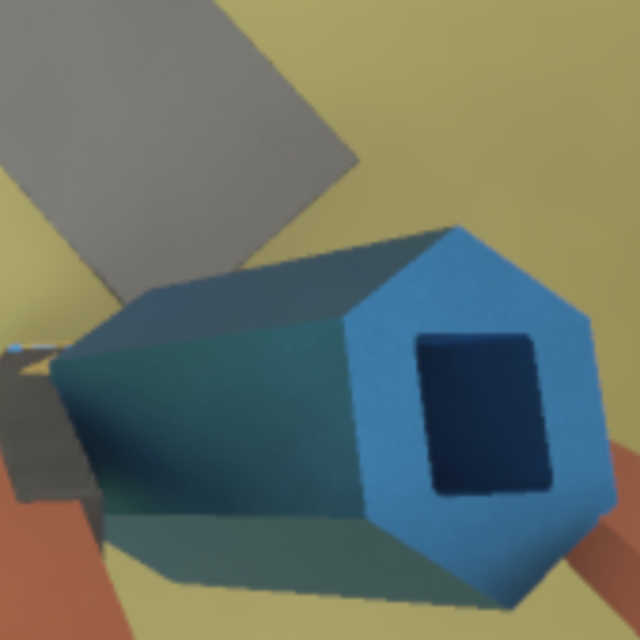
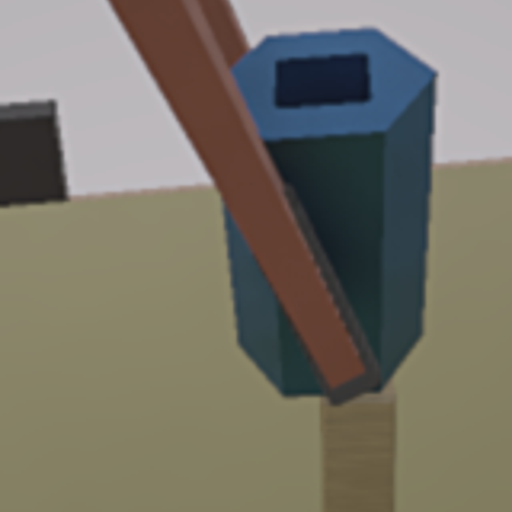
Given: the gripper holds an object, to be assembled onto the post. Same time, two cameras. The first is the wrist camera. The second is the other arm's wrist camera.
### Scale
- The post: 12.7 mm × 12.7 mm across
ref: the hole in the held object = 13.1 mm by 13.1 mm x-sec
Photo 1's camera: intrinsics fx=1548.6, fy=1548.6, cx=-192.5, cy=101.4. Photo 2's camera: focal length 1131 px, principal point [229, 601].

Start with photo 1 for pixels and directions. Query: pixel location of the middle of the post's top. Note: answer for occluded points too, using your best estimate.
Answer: [136, 395]
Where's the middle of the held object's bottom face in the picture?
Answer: [159, 433]
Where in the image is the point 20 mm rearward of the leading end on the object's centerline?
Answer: [279, 425]
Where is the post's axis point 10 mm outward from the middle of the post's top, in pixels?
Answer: [159, 389]
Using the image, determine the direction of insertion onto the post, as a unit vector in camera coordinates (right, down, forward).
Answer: [-0.04, 0.25, 0.97]
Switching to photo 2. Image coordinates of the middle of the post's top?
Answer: [357, 388]
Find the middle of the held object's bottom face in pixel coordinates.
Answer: [329, 341]
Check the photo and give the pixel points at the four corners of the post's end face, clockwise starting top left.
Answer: [319, 376], [391, 373], [397, 402], [321, 405]
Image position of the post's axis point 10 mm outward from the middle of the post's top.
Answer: [357, 332]
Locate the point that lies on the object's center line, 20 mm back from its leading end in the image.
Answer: [326, 240]
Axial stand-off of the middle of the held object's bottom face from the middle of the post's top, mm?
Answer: 8.6 mm
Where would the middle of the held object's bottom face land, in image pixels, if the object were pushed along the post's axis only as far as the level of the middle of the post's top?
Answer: [330, 389]
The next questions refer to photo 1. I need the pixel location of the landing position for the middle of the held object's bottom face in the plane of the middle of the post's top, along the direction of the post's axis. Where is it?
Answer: [139, 436]
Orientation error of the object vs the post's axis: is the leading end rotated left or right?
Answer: Left
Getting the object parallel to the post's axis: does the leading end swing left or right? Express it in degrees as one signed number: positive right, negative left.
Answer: 20
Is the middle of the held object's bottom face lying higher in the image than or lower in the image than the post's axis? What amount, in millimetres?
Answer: 4.6 mm lower
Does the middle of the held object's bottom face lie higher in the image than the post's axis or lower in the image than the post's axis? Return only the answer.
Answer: Lower
